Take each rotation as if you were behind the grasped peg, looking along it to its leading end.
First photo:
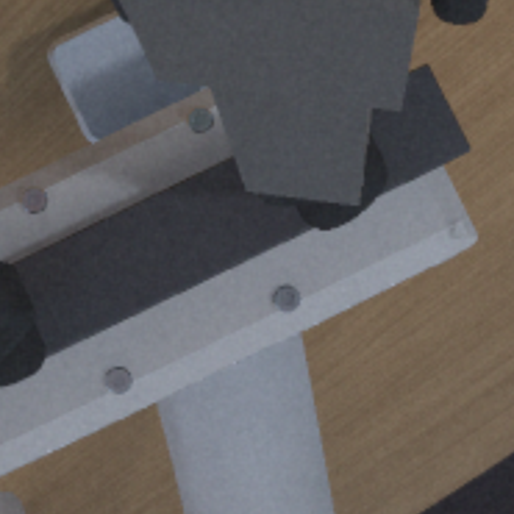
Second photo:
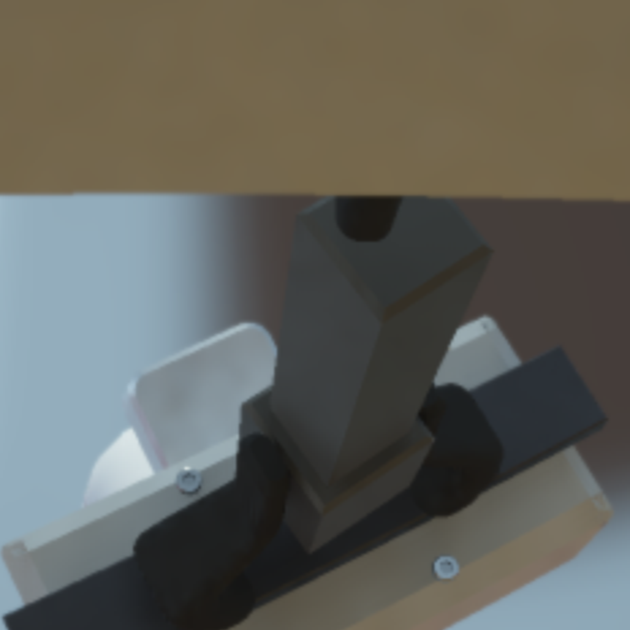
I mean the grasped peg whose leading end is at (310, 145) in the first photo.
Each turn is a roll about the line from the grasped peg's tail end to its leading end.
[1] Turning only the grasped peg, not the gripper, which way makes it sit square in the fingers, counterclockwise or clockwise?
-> counterclockwise
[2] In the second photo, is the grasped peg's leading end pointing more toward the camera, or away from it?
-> toward
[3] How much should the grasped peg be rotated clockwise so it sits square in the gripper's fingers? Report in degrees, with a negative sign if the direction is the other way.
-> -7
